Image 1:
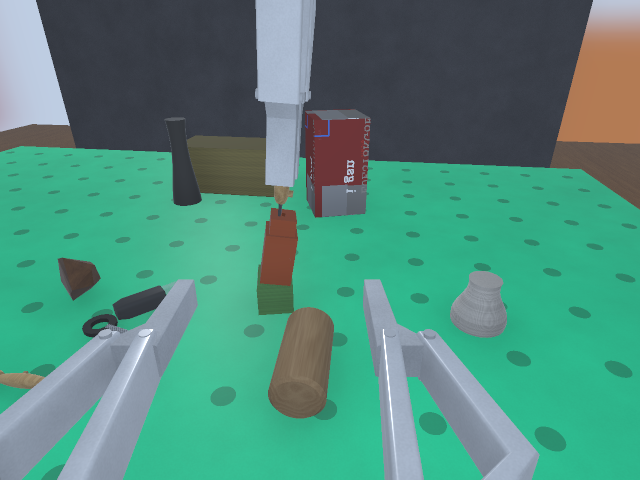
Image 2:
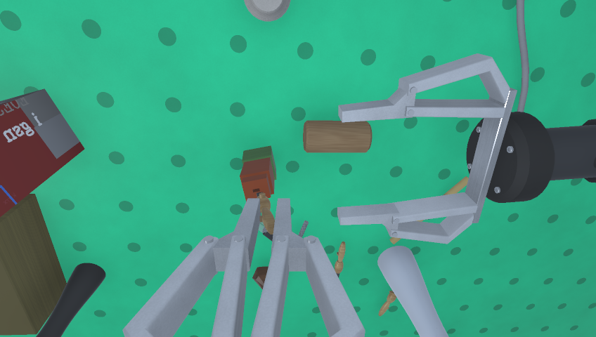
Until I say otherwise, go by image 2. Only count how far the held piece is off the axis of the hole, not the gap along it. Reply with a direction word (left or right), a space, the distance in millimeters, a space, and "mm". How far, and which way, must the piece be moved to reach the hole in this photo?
left 2.7 mm

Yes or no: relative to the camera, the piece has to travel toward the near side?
Yes

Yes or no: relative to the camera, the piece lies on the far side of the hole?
Yes

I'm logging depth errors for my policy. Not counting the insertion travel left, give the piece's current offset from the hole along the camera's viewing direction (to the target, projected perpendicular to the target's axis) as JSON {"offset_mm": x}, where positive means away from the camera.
{"offset_mm": 1.8}

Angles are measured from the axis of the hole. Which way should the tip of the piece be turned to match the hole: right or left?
Right

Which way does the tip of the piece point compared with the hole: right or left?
Left
